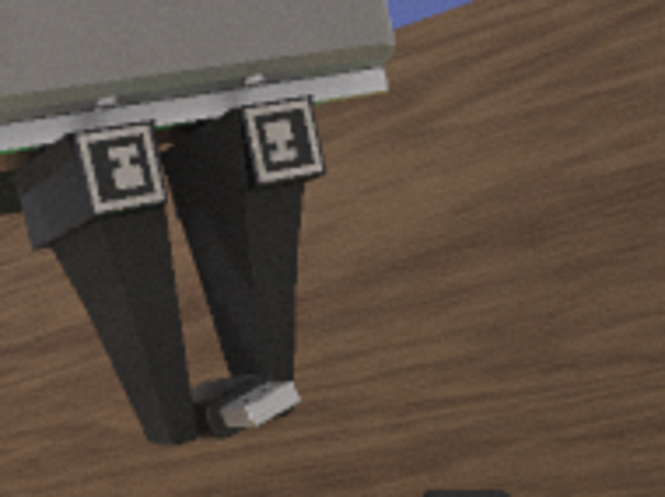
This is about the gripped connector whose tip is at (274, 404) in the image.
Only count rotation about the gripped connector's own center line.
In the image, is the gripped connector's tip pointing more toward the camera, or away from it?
toward
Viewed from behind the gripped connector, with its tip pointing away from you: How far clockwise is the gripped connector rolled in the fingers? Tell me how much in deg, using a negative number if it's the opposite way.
13
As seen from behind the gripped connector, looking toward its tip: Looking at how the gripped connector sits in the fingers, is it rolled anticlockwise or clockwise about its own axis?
clockwise
